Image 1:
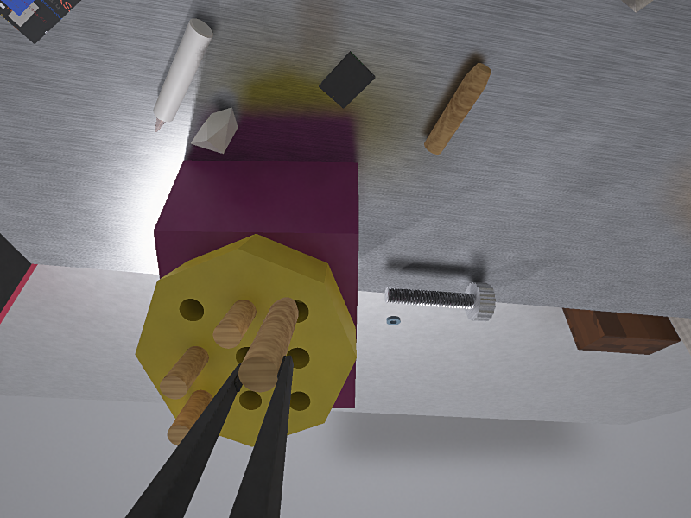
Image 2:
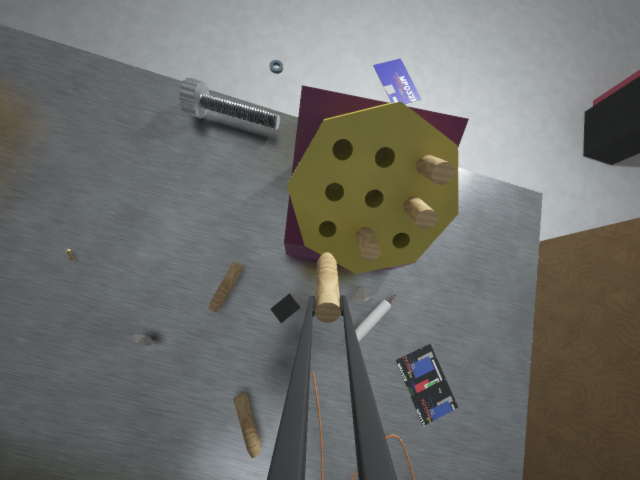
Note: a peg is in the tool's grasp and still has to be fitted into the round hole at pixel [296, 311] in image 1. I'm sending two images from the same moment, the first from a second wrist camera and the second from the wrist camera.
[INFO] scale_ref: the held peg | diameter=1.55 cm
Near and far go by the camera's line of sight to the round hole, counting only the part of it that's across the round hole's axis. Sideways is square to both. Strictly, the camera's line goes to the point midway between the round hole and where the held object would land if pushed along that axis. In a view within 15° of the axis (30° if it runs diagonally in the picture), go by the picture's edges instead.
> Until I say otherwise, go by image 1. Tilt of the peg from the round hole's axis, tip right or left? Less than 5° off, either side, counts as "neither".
neither
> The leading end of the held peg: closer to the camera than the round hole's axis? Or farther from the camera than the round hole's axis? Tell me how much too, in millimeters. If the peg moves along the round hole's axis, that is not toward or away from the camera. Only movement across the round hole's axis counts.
Closer, 13 mm
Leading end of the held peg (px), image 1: (287, 306)
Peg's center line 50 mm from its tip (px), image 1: (267, 353)
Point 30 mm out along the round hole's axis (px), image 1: (289, 334)
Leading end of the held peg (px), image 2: (326, 258)
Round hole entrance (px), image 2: (327, 229)
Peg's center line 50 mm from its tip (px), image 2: (327, 296)
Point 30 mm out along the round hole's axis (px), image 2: (328, 244)
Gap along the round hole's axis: 26 mm
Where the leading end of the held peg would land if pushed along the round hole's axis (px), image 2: (326, 244)
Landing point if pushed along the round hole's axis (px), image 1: (293, 289)
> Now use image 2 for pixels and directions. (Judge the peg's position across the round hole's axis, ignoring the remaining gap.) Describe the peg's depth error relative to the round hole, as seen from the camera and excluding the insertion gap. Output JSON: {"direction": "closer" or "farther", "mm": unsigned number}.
{"direction": "farther", "mm": 15}
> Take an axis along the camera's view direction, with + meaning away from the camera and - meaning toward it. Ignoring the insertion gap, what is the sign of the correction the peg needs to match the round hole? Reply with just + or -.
-
